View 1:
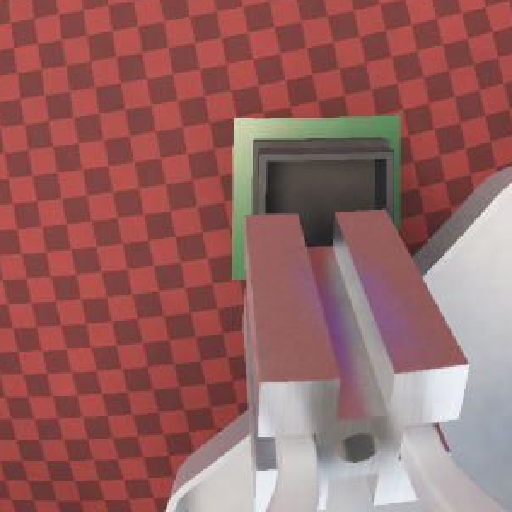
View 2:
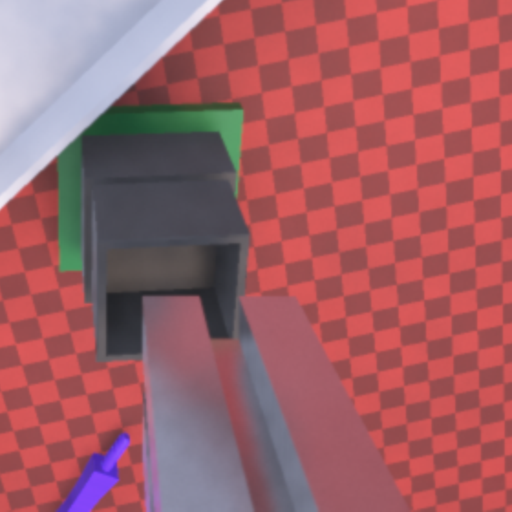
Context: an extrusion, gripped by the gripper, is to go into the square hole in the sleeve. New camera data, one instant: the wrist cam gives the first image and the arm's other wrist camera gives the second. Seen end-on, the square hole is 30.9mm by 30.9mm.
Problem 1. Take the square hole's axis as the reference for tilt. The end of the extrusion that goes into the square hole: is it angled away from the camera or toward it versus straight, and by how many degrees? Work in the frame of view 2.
Away from the camera, 18°
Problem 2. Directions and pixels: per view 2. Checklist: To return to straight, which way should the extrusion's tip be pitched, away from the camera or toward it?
The tip should be pitched 18° toward the camera.
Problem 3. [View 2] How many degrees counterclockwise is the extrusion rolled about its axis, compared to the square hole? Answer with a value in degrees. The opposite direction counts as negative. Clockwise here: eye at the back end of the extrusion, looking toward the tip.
0
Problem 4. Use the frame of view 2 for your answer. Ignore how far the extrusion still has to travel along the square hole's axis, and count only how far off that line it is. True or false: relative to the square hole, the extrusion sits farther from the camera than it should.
False
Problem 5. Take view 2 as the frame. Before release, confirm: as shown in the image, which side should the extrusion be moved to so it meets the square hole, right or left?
Left
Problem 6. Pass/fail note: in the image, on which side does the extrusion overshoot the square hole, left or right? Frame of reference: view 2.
Right
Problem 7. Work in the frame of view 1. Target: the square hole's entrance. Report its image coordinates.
(326,219)
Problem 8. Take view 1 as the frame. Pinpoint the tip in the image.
(313,272)
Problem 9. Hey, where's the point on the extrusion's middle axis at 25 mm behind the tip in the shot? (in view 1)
(329,336)
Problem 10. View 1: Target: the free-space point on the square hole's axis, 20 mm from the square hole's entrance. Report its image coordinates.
(332,232)
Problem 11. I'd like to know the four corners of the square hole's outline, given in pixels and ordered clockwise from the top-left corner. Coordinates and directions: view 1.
(266,161), (386,158), (385,274), (264,276)
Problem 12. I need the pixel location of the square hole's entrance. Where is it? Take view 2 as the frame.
(171,300)
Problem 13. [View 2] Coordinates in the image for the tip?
(218,372)
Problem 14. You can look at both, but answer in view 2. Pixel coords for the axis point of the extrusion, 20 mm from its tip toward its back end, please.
(237,443)
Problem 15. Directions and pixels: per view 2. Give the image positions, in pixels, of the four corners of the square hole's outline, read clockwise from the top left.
(106,249), (240,243), (232,348), (105,356)
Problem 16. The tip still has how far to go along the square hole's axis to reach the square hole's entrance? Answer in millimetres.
27.1 mm
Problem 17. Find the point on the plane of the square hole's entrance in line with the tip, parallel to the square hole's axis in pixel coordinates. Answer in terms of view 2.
(192,271)
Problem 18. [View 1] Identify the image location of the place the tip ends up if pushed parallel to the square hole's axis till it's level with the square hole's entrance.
(307,249)
